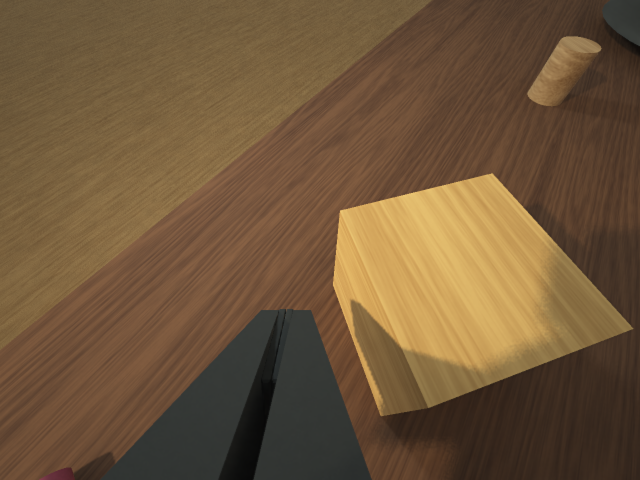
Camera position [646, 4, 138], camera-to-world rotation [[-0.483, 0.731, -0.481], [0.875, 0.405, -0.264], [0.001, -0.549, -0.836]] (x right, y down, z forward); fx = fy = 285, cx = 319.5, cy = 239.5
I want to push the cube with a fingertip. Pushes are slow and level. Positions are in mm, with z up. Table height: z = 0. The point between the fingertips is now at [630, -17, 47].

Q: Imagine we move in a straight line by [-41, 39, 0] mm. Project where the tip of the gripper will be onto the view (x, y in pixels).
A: [445, 283]

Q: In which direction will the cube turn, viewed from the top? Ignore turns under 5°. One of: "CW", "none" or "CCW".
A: none

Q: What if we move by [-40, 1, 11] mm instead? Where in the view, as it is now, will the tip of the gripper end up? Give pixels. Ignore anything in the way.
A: [349, 223]

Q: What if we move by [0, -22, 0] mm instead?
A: [232, 300]

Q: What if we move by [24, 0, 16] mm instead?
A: [223, 406]

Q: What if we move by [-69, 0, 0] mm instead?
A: [373, 190]

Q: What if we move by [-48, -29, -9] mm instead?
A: [291, 210]

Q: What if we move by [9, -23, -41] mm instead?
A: [240, 351]

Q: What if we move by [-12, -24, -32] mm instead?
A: [263, 301]
